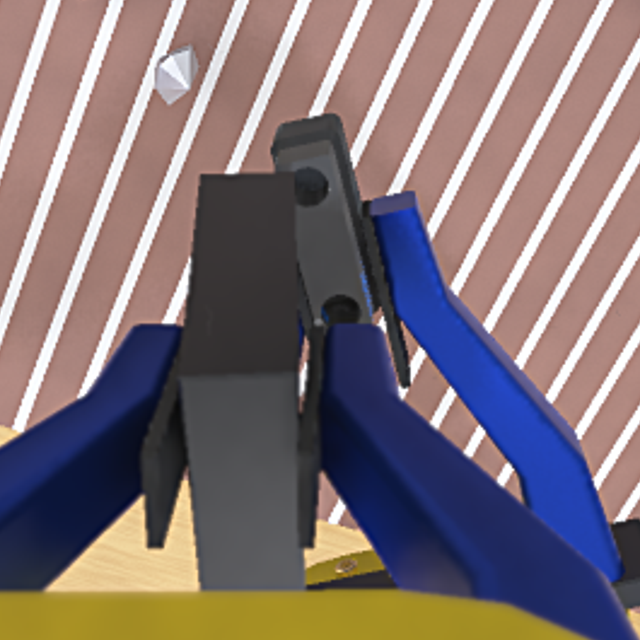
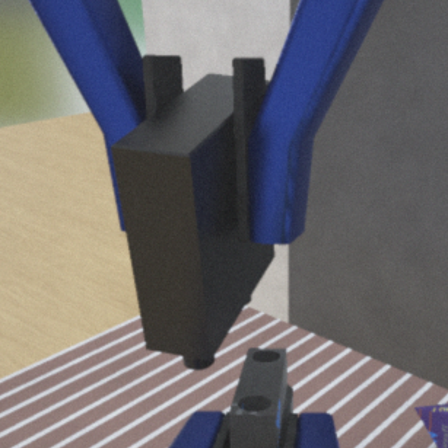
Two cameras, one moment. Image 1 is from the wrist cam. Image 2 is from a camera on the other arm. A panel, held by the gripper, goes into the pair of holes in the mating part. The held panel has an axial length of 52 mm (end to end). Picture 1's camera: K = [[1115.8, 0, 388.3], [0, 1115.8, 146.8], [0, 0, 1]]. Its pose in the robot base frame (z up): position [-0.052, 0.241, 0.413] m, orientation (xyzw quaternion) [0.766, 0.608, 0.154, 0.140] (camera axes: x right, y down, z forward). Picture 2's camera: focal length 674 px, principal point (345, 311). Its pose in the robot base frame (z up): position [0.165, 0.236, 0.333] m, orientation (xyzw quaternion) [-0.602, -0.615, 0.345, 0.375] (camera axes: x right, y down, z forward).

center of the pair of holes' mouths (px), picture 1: (324, 251)
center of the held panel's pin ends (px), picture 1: (254, 250)
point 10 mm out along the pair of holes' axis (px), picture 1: (322, 274)
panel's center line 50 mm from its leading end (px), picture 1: (247, 490)
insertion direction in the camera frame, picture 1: [-0.02, -0.28, 0.96]
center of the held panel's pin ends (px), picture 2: (219, 329)
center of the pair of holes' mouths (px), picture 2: (260, 378)
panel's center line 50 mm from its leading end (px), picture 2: (200, 117)
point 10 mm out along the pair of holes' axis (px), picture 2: (259, 337)
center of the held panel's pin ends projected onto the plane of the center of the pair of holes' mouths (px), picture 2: (221, 365)
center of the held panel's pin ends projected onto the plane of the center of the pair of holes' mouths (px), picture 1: (259, 230)
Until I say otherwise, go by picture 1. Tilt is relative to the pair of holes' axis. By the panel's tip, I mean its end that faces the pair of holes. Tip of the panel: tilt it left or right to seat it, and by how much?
Right by 7°
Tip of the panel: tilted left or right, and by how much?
Left by 7°
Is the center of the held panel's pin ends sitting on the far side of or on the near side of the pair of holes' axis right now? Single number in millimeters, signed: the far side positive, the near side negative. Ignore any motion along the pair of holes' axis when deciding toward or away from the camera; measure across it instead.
-1.6
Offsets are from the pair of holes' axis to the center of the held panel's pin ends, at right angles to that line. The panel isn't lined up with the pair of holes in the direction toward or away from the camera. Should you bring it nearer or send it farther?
Farther
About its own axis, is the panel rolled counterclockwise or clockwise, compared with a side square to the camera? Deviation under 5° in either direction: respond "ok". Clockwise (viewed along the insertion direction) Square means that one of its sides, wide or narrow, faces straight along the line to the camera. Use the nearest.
ok
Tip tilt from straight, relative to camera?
14° toward the camera.
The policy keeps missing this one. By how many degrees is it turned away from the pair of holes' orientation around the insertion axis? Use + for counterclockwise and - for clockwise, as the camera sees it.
-13°
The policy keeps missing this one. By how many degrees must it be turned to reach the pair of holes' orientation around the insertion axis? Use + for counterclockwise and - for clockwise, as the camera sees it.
13°
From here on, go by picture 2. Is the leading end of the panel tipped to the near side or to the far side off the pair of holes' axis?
far side
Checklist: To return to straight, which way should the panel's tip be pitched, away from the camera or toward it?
The tip should be pitched 15° toward the camera.
